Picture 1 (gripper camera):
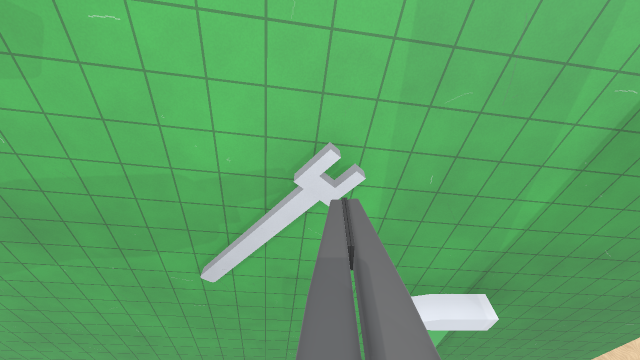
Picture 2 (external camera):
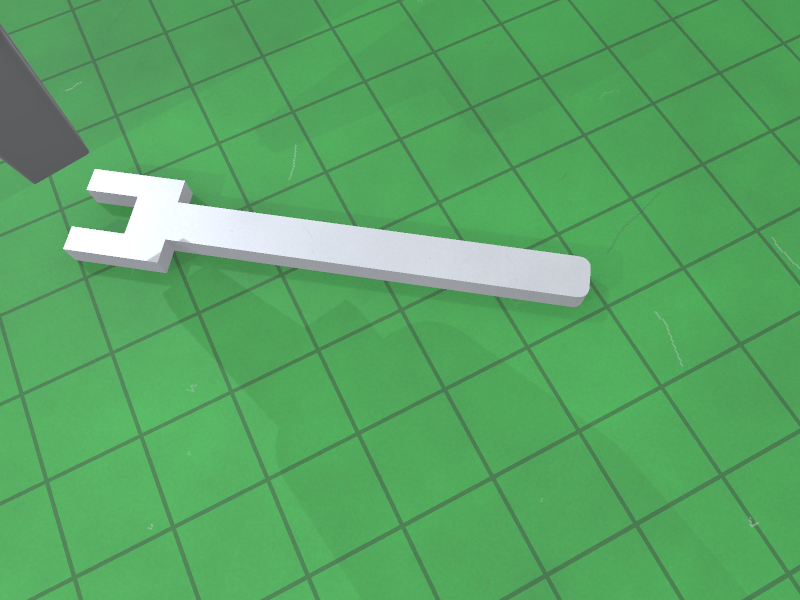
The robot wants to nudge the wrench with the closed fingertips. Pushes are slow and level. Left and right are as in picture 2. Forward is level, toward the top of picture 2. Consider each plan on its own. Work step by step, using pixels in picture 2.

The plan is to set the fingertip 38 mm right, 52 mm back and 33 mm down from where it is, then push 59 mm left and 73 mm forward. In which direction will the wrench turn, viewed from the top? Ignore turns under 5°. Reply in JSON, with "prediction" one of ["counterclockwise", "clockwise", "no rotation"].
Center of mass: [304, 244]
Path: [209, 375] to [55, 159]
Looking along the push, its line passes 45 mm left of the center of mass.
Pushing on the left turns it clockwise.
Answer: {"prediction": "clockwise"}

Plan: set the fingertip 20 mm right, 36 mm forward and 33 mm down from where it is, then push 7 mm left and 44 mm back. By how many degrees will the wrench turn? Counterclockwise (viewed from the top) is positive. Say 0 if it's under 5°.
Center of mass: [304, 244]
Path: [185, 119] to [144, 237]
Looking along the push, its line passes 50 mm right of the center of mass.
Pushing on the right turns it counterclockwise.
Answer: 18
